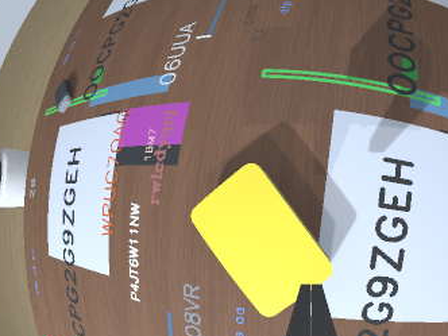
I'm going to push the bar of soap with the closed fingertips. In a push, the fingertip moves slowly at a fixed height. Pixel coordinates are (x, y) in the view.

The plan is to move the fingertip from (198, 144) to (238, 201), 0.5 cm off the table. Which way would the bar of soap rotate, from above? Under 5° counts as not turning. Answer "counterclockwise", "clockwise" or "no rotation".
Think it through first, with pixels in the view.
In the view, it goes mostly down.
The center of mass is at (262, 240).
The push's line passes through the center of mass.
Pushing down, through the center of mass, slides it with almost no turn.
Answer: no rotation
